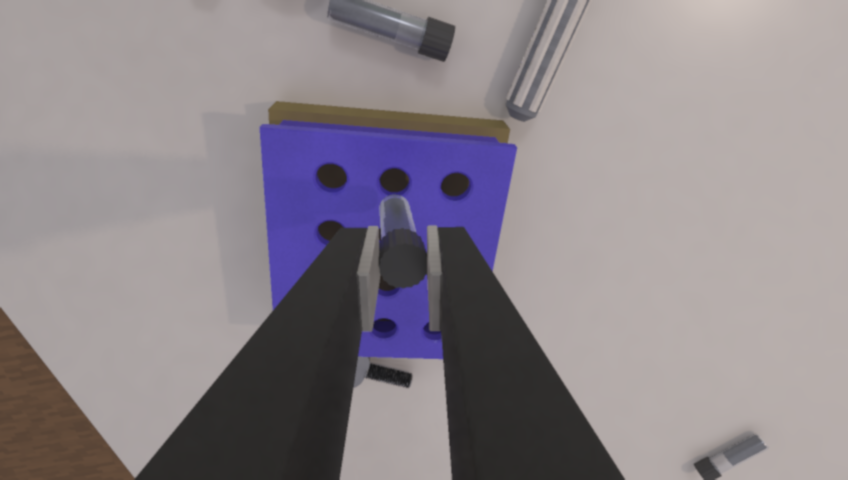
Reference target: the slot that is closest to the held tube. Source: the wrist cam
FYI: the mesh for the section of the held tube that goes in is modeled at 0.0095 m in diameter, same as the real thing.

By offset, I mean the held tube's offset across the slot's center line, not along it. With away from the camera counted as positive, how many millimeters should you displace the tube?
-3.8 mm

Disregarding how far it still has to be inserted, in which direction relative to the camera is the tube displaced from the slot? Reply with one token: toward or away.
away

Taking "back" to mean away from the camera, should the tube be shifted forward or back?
forward

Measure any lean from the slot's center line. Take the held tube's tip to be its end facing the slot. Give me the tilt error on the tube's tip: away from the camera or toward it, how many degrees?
Away from the camera, 5°

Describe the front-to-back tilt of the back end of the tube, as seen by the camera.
Leaning toward the camera

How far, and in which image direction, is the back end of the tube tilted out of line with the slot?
3° to the right
